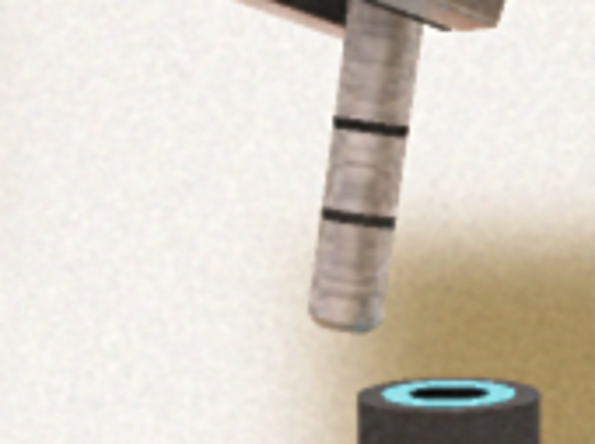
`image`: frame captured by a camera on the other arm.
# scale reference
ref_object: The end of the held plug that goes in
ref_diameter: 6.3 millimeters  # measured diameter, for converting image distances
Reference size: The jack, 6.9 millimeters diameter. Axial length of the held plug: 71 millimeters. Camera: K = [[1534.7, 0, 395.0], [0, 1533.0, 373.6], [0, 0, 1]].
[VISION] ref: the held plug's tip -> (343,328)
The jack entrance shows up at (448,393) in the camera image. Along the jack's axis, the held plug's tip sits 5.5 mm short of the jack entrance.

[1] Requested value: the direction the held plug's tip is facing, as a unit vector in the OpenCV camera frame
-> [-0.14, 0.98, 0.16]
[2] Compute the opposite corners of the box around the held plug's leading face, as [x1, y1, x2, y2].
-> [317, 323, 368, 333]
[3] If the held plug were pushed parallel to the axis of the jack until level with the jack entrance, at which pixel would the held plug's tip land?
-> (344,392)
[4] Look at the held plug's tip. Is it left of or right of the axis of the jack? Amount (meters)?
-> 0.0088 m left
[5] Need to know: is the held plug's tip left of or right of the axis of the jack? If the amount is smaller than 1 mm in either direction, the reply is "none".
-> Left
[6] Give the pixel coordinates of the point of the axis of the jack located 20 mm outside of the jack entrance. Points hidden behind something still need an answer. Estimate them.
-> (445,154)
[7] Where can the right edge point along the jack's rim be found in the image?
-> (489,392)
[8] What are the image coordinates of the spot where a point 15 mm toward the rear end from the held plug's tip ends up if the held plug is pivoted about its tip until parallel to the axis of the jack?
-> (338,149)
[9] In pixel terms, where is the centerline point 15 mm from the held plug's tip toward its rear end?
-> (367,151)
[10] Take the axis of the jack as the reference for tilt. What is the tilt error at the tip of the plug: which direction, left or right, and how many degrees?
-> Left, 9.3°
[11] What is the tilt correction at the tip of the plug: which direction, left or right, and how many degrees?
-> Right, 9.3°
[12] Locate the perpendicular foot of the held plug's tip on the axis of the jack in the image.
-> (447,329)
